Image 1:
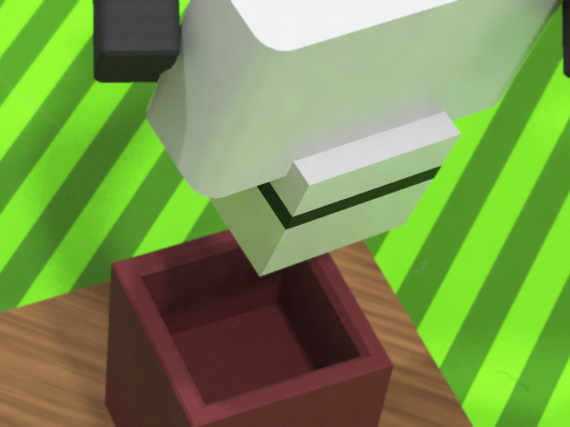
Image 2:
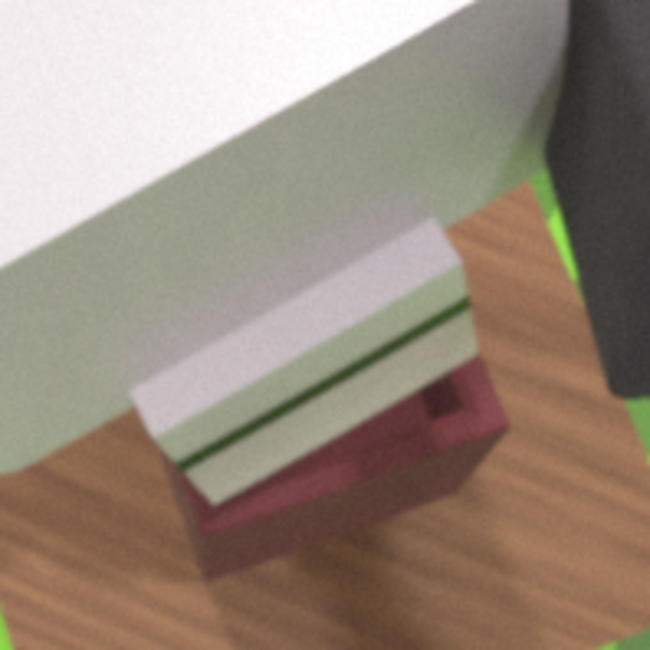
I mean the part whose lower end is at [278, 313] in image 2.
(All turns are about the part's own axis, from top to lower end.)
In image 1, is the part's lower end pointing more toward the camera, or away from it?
away
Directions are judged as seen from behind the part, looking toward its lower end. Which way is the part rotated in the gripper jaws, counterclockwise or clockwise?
counterclockwise
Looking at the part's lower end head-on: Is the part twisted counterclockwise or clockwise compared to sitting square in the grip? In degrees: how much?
clockwise, 27°
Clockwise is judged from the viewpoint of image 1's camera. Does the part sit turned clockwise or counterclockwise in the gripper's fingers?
counterclockwise
